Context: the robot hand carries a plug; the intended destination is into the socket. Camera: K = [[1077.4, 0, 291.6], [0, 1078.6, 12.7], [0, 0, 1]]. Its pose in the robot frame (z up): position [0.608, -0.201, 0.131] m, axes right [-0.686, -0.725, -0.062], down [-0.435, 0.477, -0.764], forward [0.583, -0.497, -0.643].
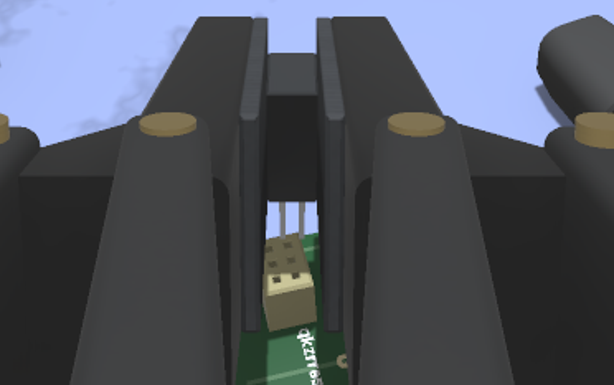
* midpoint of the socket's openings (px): x=282, y=261
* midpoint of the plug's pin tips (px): x=292, y=223
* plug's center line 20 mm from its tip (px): x=292, y=103
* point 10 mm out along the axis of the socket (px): x=276, y=213
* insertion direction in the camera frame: [0.06, 0.76, 0.64]
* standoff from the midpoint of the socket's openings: 3.0 mm
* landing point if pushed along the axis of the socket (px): x=293, y=237
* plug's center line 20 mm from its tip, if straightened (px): x=281, y=118
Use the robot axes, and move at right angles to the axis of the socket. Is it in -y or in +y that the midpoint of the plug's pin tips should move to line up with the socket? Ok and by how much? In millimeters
+y, 3.8 mm
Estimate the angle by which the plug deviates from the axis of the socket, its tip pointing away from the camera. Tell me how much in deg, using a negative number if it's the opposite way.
-7.7
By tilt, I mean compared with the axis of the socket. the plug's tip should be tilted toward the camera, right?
no
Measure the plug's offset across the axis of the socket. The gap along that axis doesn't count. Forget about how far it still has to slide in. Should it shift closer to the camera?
Yes
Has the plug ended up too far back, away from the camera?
Yes
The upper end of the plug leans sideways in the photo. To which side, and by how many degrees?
Right, 4.2°
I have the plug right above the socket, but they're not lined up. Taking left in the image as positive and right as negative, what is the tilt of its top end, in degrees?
-4.2°
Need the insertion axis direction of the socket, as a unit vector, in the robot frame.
[0.00, 0.00, -1.00]
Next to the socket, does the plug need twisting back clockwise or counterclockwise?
counterclockwise
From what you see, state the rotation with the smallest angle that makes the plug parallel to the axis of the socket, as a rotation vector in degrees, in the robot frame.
[-8, -3, 0]
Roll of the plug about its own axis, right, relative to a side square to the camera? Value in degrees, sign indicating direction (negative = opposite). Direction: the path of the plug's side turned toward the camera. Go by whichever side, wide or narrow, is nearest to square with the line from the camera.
0.0
